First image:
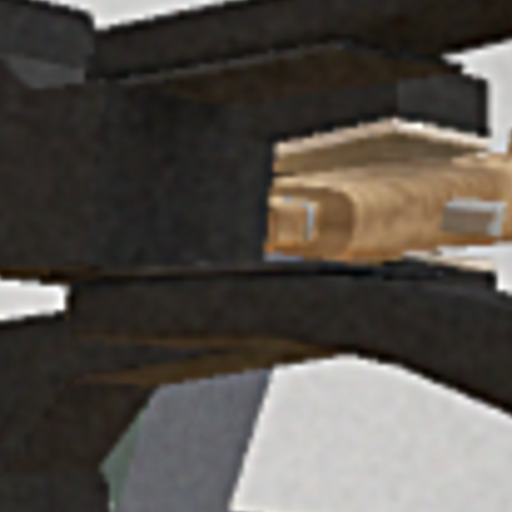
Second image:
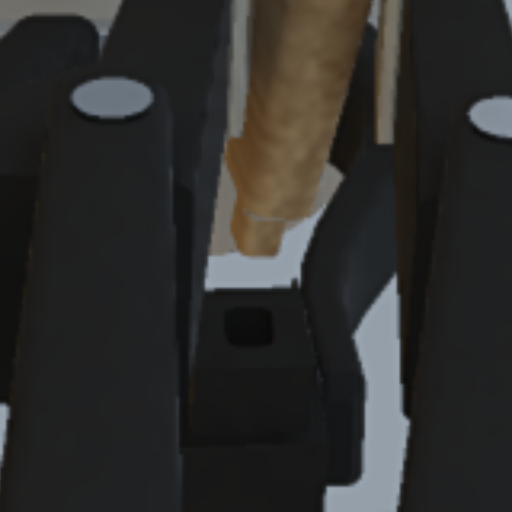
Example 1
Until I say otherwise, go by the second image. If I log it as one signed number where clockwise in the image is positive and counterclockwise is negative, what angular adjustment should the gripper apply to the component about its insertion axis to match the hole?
9°

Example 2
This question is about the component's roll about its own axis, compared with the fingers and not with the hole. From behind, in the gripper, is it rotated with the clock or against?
against

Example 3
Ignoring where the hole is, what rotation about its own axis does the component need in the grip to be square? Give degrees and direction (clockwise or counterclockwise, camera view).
17° clockwise

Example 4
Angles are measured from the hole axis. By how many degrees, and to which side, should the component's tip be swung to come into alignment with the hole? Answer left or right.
9 degrees, right

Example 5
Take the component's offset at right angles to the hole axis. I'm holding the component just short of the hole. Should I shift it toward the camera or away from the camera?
I should shift it away from the camera.
